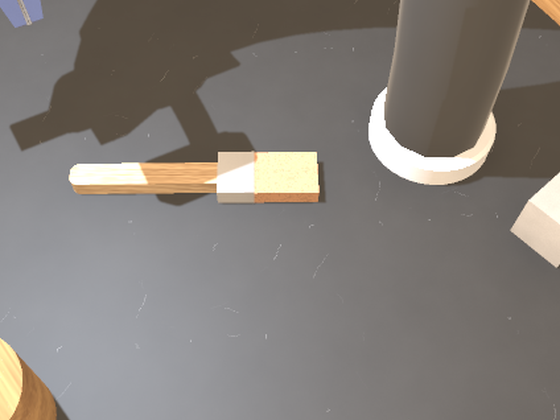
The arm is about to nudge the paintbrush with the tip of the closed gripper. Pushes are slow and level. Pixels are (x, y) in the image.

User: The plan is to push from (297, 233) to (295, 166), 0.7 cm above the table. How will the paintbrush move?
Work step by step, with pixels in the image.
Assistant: In the image, it goes mostly up.
The center of mass is at (212, 177).
The push's line passes right of the center of mass.
Pushing up, right of the center of mass, turns it counterclockwise.
Answer: It slides, and turns counterclockwise by about 20° (seen from above).
